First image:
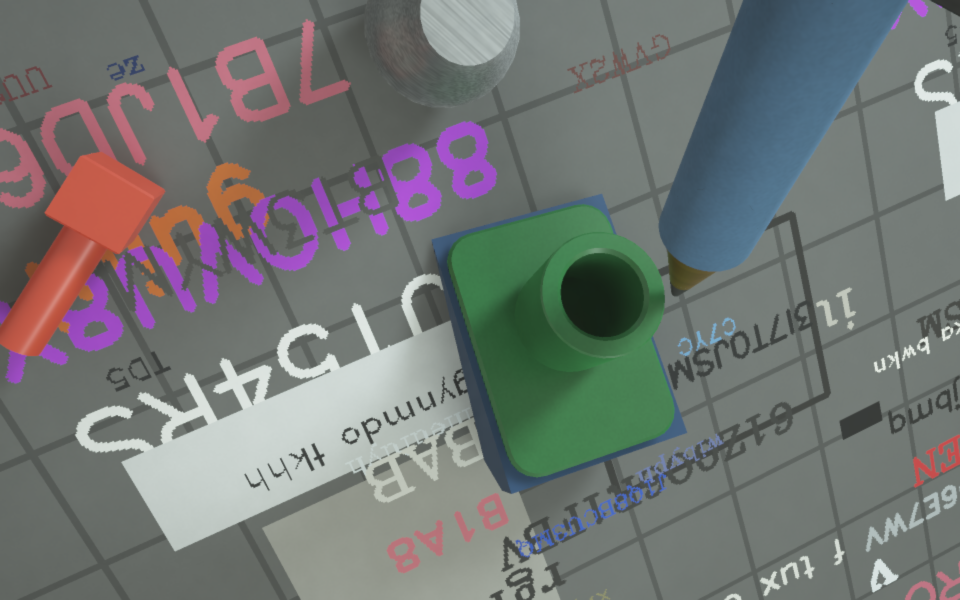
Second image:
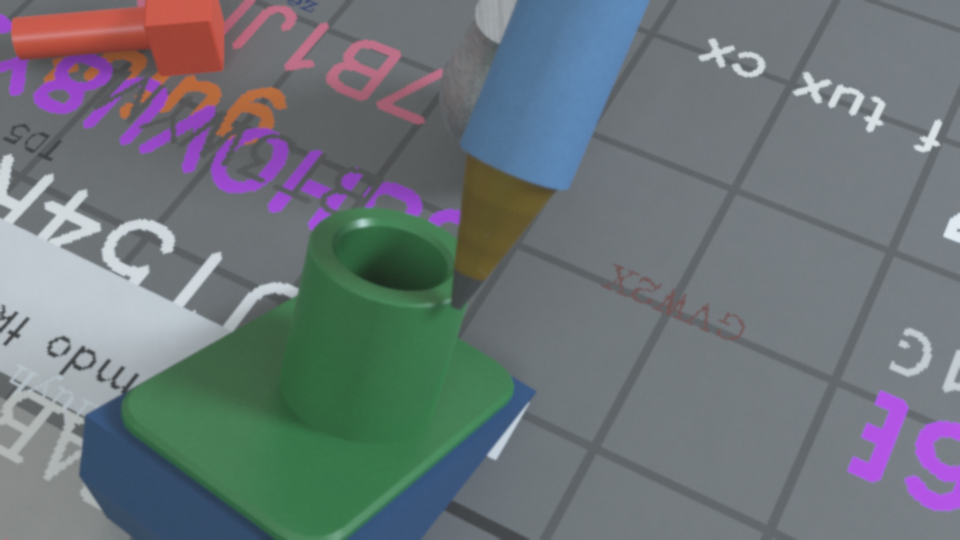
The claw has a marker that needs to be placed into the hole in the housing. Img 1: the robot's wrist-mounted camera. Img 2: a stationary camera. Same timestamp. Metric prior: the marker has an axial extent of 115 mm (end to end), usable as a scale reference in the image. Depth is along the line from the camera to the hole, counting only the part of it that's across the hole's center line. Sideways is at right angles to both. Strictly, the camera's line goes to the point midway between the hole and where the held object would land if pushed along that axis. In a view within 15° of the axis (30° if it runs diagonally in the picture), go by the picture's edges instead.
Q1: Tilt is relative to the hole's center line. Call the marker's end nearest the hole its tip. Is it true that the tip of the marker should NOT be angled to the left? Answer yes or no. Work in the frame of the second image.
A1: yes
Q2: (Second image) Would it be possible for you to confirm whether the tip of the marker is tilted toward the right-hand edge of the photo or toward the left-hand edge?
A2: It is tilted toward the left-hand edge.
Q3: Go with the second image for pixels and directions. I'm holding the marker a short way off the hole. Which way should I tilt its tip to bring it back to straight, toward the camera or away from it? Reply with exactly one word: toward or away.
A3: away
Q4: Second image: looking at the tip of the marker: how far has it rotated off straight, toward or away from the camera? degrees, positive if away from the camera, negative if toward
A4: -18°
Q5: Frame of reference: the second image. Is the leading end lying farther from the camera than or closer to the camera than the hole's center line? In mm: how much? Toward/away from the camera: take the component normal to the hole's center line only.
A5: 11.4 mm closer
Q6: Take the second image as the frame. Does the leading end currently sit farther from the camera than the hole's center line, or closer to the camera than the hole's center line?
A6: closer
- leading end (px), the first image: (675, 293)
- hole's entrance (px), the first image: (603, 293)
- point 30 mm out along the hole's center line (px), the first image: (653, 260)
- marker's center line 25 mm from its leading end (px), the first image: (705, 232)
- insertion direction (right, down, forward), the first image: [-0.14, 0.20, 0.97]
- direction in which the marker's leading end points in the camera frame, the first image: [0.00, 0.47, 0.88]
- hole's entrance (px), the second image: (393, 253)
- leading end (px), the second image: (455, 307)
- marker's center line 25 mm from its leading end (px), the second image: (513, 167)
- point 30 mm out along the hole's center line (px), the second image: (434, 99)
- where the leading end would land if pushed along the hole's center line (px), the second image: (455, 309)
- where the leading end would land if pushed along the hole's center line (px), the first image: (674, 293)
